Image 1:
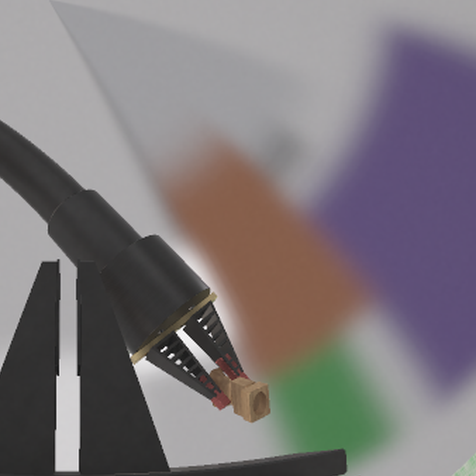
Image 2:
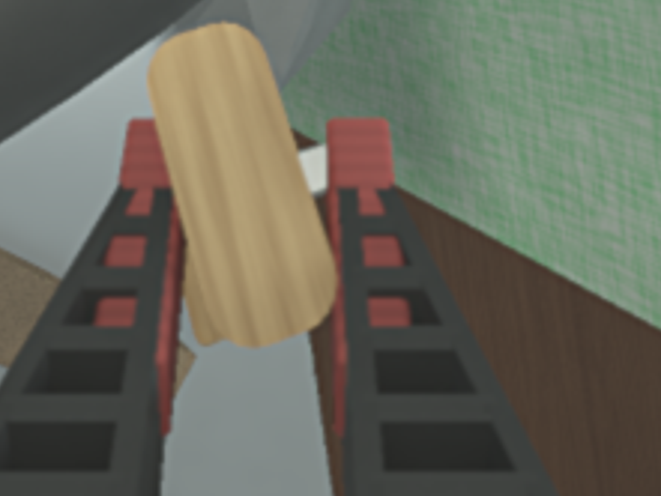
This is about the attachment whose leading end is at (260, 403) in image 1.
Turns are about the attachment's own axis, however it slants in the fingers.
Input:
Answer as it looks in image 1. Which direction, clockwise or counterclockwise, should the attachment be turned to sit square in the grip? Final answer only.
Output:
counterclockwise
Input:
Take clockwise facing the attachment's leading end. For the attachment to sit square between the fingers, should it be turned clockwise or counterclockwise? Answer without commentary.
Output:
counterclockwise
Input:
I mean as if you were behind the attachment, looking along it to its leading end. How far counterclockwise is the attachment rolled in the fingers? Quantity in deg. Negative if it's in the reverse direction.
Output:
19
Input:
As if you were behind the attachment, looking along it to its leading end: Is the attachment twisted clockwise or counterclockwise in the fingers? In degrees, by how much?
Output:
19° counterclockwise
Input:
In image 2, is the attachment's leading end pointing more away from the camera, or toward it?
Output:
away
